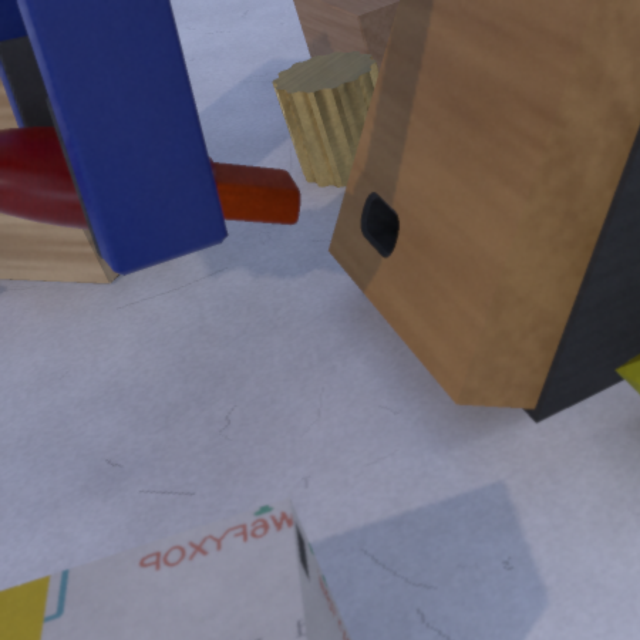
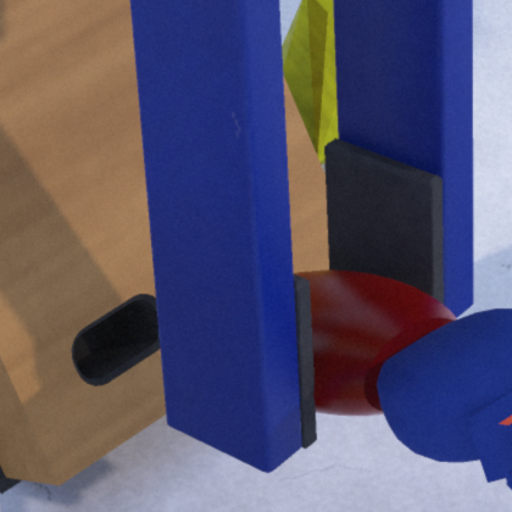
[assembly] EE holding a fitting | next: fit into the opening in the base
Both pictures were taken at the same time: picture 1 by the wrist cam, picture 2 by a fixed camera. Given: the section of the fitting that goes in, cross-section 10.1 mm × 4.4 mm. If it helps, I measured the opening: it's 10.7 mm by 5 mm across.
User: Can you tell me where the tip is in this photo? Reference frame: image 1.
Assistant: [291, 197]
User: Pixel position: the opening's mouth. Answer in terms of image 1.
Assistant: [379, 224]
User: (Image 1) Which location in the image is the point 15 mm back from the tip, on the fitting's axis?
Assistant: [153, 184]
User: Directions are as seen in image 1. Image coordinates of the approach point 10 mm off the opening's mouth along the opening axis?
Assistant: [304, 211]
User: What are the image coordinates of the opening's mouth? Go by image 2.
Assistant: [120, 339]
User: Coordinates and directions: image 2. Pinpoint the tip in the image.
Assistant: [212, 302]
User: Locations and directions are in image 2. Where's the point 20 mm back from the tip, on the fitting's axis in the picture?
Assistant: [336, 340]
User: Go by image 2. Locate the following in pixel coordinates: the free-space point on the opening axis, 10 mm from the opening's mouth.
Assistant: [177, 342]
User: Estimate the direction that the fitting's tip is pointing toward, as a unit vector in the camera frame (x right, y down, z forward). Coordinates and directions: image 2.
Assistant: [-0.47, -0.11, 0.88]
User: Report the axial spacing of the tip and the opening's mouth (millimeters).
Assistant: 13.4
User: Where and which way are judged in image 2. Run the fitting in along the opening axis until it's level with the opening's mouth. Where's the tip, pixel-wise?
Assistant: [135, 300]
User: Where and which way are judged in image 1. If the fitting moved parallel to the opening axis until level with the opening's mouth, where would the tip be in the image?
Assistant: [394, 215]
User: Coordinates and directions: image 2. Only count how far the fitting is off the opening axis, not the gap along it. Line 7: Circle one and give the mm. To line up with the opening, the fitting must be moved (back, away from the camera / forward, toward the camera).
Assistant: Forward, toward the camera, 1.6 mm
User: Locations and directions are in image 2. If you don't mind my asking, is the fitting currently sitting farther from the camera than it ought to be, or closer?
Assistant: farther
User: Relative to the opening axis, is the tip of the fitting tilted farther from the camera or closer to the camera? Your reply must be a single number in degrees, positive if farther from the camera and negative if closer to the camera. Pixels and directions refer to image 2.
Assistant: 1
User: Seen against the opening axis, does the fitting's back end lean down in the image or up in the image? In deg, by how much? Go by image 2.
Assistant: 9° down
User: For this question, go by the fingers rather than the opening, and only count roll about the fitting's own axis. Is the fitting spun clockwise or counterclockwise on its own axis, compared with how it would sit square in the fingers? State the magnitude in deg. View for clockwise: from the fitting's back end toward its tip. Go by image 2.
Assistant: 1° counterclockwise
